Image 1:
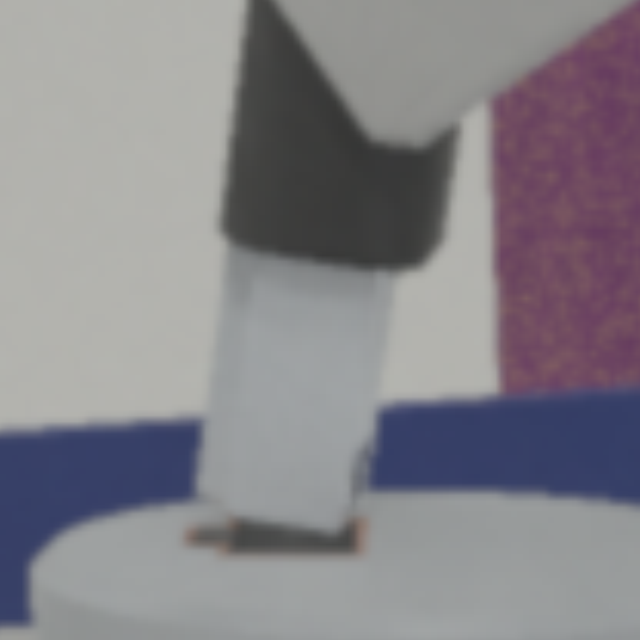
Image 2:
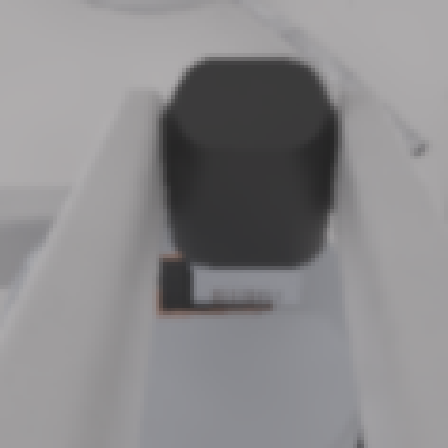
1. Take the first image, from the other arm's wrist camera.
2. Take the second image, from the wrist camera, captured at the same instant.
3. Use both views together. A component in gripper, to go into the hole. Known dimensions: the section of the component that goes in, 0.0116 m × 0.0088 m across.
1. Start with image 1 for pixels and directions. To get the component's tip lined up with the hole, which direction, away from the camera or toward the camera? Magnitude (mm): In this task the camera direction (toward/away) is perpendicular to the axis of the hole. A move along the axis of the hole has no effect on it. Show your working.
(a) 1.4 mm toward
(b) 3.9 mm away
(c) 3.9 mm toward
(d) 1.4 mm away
Image 1: tip at [296, 505], hole at [295, 536]
Image 2: tip at [247, 275], hole at [212, 282]
Let g be the gap along the axis, d the offset away from image 1's camera, and s the offset to the right in image 1
s ≈ 0.1 mm
In image 1 it looks 1.8 mm out along the axis: 0.99 g + 0.17 d = 1.8
In image 2 it looks 3.8 mm across the axis (right is positive): 0.98 d + 0.2 s = 3.8
Solving: g = 1.2 mm, d = 3.9 mm
Answer: c
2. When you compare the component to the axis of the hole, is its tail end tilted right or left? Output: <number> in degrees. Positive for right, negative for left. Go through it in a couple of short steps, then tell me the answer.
Tip at [296, 505]
20 mm back along its center line: [344, 154]
If it were straight, that would be at [295, 148]
The difference has a component of 48.4 px right
At about 18.03 px/mm, that's 48.4 / 18.03 = 2.7 mm
Its tail end leans asin(2.7 / 20) = 8° that way, so its tip points left
Answer: 8
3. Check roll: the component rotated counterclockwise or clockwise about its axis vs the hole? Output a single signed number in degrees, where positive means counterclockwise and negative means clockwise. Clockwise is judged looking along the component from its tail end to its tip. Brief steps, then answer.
Across its tip, its midline runs from [221, 493] to [371, 518]
Matched to the hole, that would run from [220, 494] to [371, 516]
So it's rolled about 6° clockwise
Answer: -6
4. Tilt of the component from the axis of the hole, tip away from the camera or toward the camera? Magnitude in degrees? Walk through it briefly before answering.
If it were straight, the component would be seen about 81° from end-on
It's seen about 77° from end-on
Its tail end leans 81 - 77 = 4° toward the camera, so its tip points away from the camera
Answer: away, 4 deg
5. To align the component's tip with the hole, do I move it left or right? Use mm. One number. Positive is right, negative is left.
-0.1
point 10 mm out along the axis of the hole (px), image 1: [294, 357]
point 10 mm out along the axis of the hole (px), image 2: [216, 235]
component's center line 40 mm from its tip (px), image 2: [250, 102]
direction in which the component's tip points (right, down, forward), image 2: [0.02, 0.41, 0.91]
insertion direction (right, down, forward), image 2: [-0.04, 0.53, 0.84]
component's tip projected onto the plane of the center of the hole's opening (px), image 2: [246, 280]
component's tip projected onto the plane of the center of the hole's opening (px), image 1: [296, 525]
